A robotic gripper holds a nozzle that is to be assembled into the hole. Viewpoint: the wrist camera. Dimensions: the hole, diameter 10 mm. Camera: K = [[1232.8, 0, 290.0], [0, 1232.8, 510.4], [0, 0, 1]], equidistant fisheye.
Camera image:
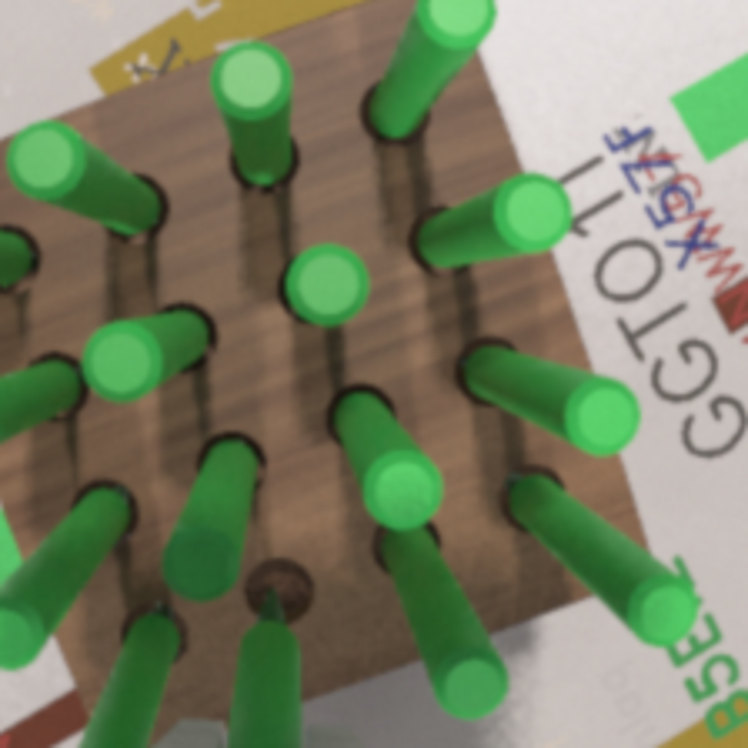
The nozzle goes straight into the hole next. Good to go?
Yes. It's lined up and straight, so slide it straight in.
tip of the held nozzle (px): [272, 591]
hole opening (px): [279, 591]
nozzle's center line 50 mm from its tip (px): [266, 711]
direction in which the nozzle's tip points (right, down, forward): [0.00, -0.18, 0.98]
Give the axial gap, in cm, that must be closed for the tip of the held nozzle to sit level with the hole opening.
Unclear from nearly end-on: about 0.00 to 1.20 cm. A look from the side would settle it.
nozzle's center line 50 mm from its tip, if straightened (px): [267, 709]
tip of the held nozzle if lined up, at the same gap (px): [279, 596]
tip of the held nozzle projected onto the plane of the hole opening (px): [272, 586]
